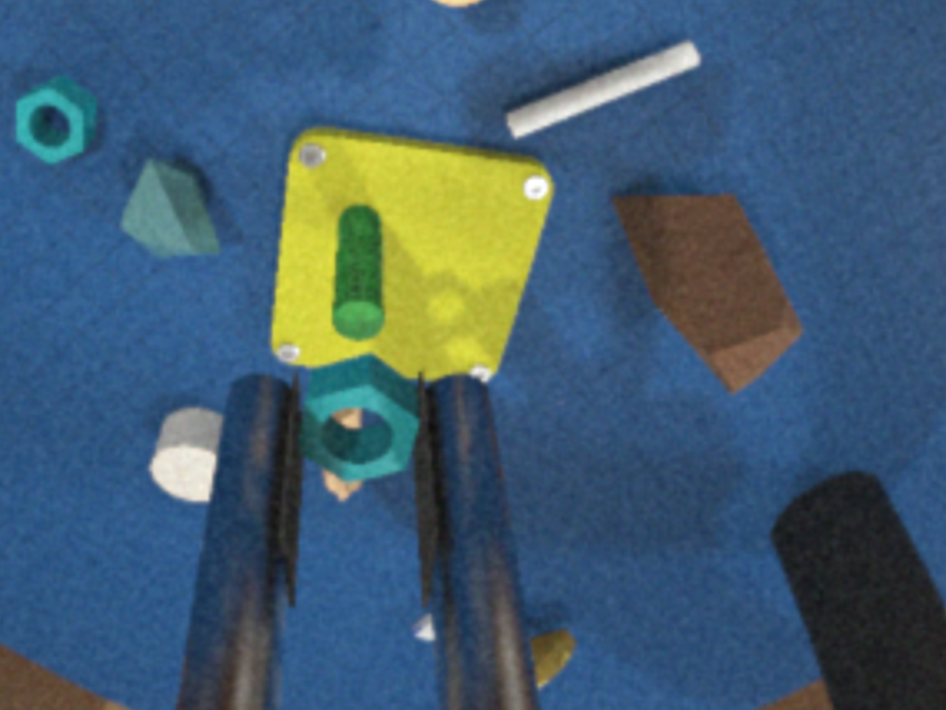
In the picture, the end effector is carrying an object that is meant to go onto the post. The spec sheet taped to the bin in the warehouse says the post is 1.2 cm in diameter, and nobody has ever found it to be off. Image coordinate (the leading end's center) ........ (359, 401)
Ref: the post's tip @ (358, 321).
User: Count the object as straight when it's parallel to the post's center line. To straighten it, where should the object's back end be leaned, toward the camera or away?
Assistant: It should be leaned away from the camera.
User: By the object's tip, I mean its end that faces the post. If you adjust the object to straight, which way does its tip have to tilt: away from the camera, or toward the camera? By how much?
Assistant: Toward the camera, 8 degrees
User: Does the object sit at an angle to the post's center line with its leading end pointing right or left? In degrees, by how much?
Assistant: right, 2°
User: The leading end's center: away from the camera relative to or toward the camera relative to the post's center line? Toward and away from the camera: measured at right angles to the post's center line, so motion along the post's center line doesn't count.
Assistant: toward
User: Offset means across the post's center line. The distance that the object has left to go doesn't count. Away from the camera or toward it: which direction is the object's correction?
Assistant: Away from the camera.
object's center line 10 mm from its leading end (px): (357, 435)
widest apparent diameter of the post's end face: 52 px
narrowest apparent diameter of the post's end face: 41 px
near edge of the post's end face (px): (358, 300)
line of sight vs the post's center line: 38°
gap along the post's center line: 3.26 cm
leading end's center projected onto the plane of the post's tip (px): (361, 296)
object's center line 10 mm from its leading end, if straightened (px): (359, 441)
